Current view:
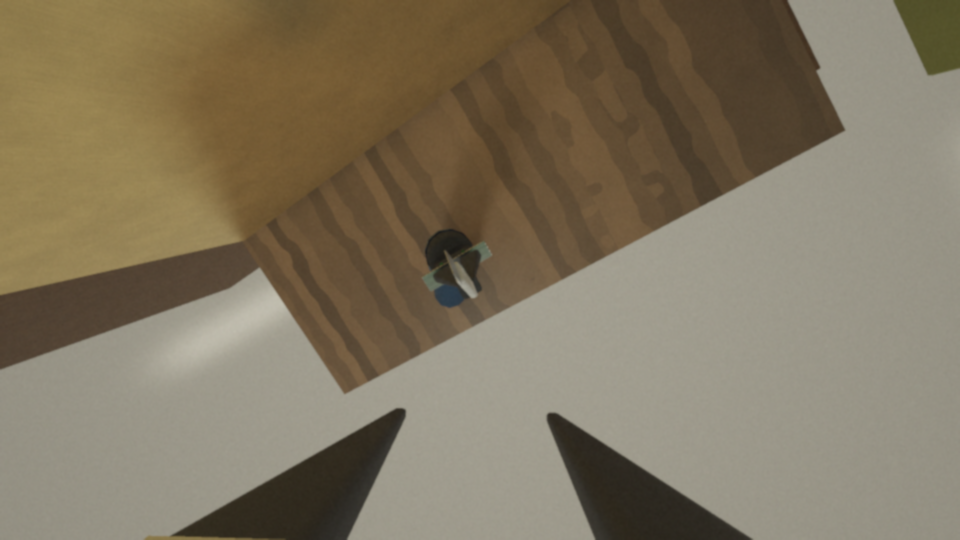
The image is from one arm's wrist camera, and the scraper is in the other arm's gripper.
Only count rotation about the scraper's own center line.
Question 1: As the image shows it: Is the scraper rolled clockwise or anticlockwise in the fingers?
clockwise
